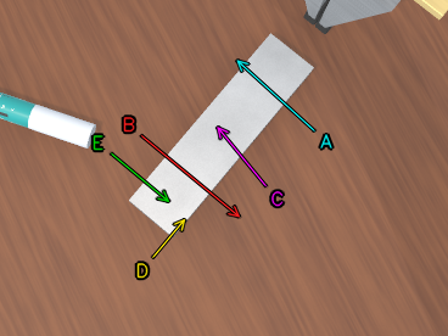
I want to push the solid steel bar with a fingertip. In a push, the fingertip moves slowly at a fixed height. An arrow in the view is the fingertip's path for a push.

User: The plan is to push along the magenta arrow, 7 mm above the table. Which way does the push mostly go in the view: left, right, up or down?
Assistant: up

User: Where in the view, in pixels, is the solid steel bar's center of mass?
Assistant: [222, 134]

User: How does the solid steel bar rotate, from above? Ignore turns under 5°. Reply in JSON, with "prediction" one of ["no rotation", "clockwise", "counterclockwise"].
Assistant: {"prediction": "no rotation"}
